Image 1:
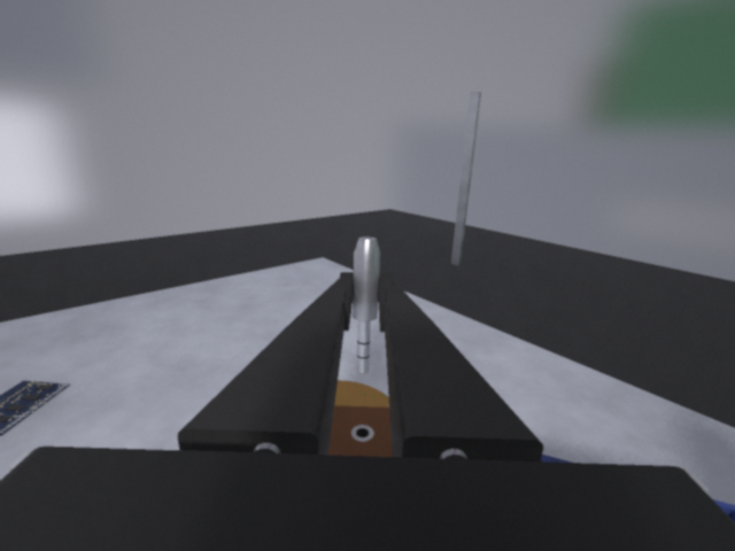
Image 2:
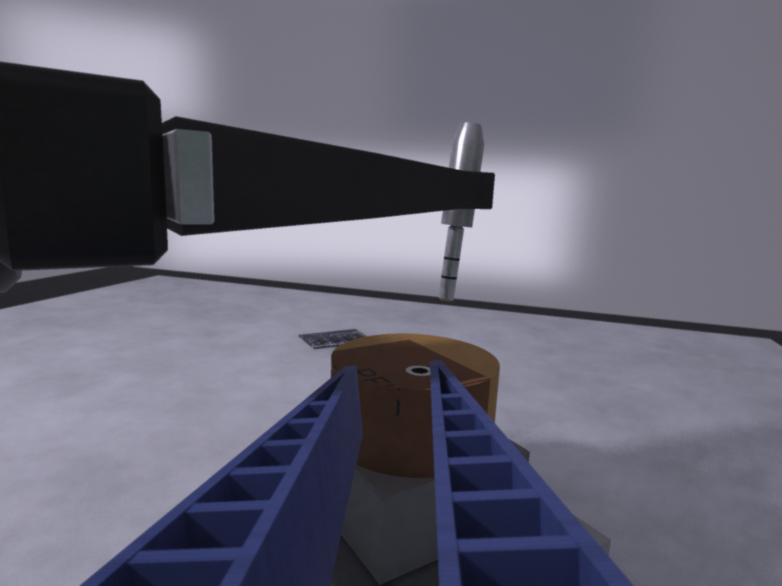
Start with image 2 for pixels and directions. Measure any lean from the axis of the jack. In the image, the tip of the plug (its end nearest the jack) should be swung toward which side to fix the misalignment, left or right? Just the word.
right
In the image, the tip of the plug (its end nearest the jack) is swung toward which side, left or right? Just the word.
left
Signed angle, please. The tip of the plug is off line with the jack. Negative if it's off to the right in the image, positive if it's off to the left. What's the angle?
4°
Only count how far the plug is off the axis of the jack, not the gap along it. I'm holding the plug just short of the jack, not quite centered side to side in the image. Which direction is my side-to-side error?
Rightward.
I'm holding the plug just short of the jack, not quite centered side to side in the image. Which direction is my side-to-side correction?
Leftward.
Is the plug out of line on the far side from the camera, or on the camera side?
On the far side from the camera, 8.0 mm.
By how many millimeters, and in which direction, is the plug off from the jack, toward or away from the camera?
8.0 mm away from the camera
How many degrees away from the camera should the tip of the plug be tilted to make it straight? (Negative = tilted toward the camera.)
3°
